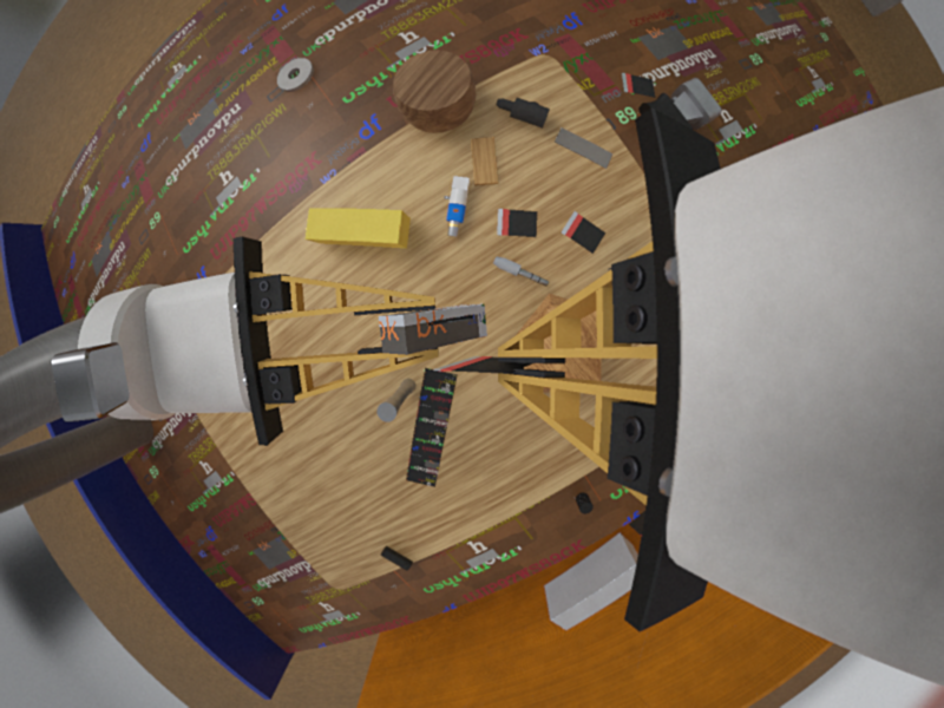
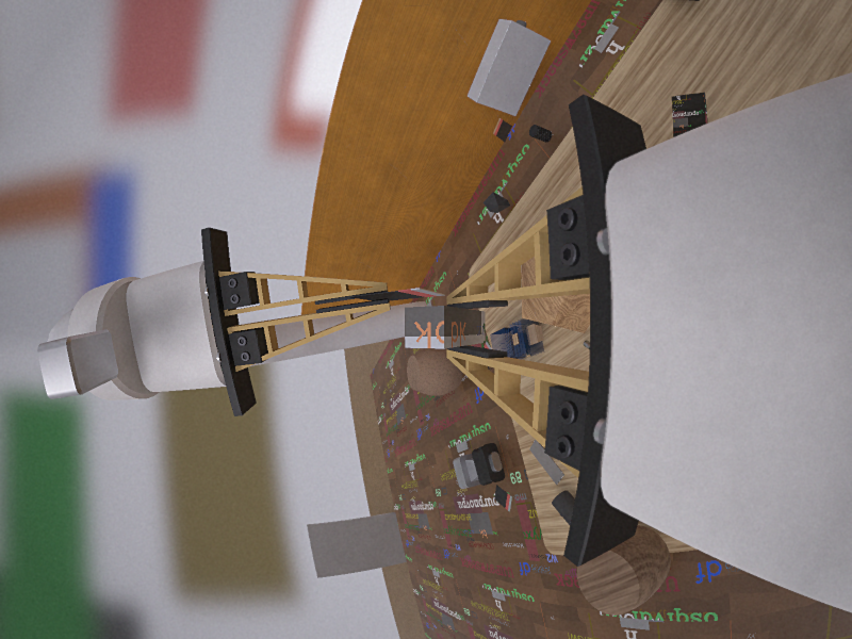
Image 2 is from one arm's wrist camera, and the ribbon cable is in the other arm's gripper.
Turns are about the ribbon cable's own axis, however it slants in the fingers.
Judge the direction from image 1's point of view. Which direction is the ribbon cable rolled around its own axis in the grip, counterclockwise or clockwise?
Counterclockwise

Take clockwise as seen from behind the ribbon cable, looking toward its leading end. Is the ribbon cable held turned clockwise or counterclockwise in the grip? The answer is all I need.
Counterclockwise
